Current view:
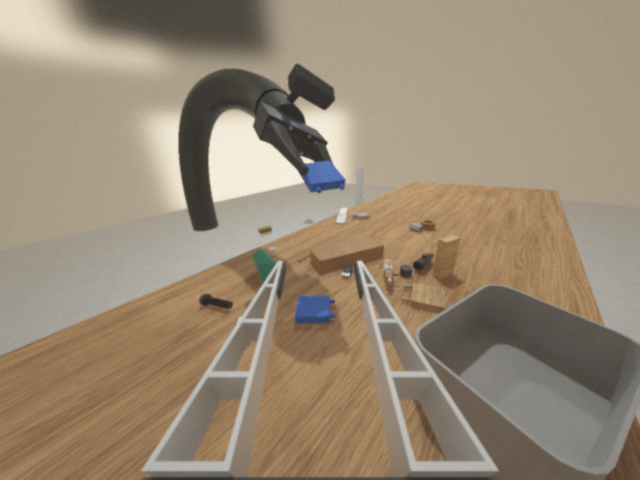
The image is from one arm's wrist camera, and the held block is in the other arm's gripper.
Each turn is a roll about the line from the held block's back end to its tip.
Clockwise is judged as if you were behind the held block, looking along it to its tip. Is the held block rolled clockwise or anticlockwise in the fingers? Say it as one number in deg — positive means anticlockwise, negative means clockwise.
-24

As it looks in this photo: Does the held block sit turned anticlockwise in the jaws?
Yes

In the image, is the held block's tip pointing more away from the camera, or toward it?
Toward

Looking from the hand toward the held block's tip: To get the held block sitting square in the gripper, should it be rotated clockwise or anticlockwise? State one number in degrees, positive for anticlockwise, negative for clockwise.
24
